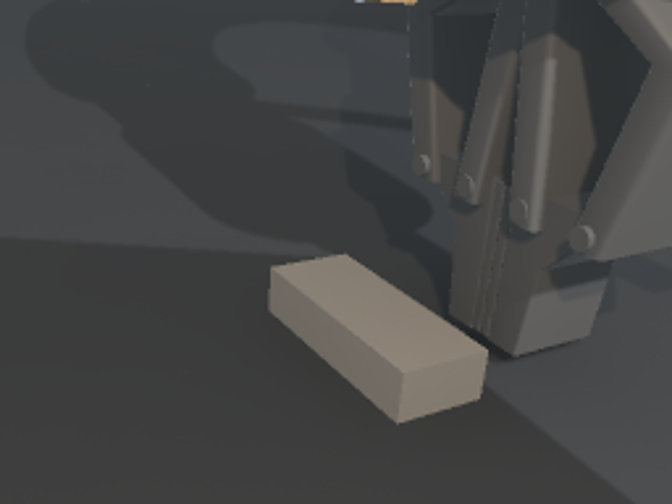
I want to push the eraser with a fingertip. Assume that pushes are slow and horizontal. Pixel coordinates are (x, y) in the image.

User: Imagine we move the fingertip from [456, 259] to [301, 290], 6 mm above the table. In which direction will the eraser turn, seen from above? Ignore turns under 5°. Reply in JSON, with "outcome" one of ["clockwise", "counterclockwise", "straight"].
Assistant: {"outcome": "counterclockwise"}
